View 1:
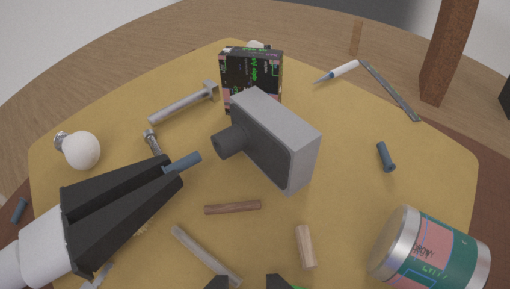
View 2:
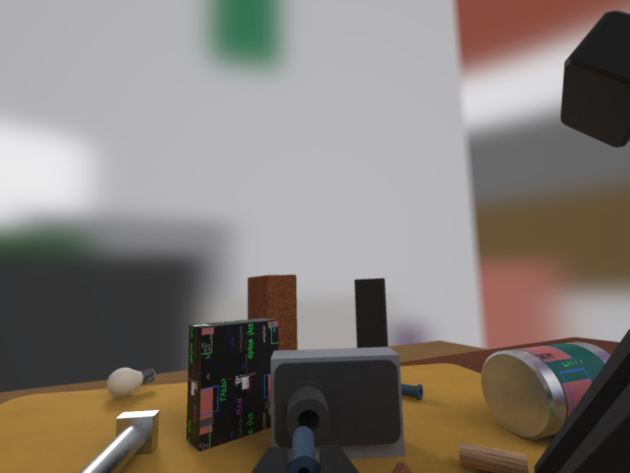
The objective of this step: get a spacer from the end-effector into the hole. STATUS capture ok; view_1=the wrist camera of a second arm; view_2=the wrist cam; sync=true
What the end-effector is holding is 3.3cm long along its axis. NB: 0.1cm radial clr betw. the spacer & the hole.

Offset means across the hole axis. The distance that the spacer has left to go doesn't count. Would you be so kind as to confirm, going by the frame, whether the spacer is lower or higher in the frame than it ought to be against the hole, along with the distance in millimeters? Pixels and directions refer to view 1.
Higher, 2 mm
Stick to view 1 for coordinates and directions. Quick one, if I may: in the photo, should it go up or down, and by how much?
Down, 2 mm
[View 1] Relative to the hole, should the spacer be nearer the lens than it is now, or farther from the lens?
Nearer
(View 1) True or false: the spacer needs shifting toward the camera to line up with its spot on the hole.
True
